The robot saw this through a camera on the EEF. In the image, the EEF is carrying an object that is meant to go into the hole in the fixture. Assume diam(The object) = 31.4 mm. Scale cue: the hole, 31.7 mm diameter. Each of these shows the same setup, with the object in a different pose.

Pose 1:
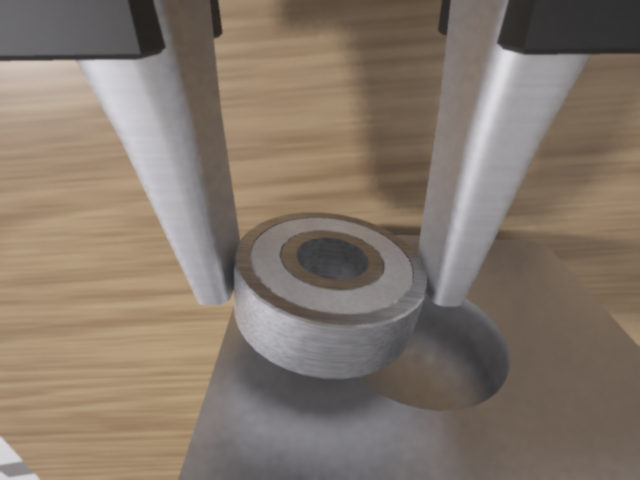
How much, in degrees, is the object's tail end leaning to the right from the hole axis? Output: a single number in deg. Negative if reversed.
4.7
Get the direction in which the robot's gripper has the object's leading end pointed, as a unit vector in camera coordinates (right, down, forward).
[-0.12, 0.84, 0.52]

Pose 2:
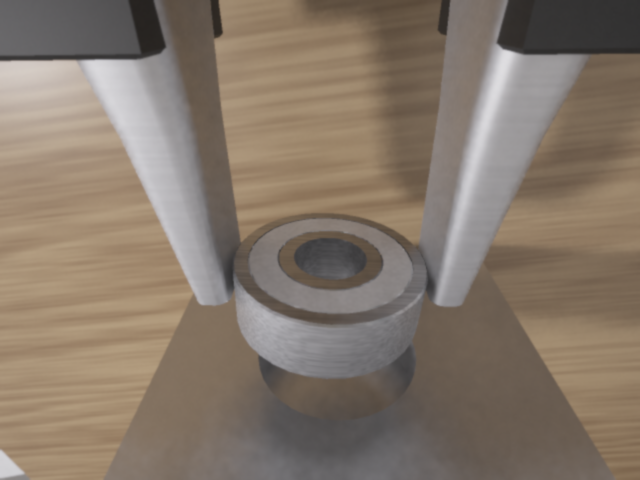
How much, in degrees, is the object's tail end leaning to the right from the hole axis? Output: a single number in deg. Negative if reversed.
3.2
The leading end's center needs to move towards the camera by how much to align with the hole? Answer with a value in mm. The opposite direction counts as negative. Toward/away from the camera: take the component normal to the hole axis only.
-2.9
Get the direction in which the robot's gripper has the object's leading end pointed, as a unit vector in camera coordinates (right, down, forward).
[-0.04, 0.85, 0.53]

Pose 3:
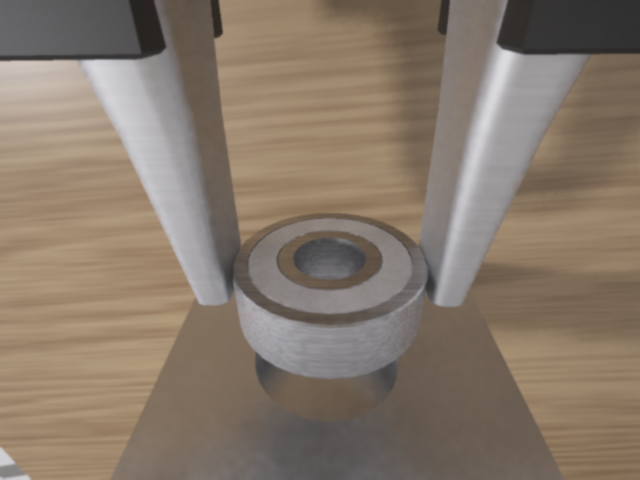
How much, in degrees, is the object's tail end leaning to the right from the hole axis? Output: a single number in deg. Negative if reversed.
-2.6
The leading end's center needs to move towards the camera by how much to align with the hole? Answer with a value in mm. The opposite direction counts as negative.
-7.2
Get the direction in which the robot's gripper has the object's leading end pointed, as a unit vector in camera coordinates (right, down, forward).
[0.01, 0.85, 0.53]
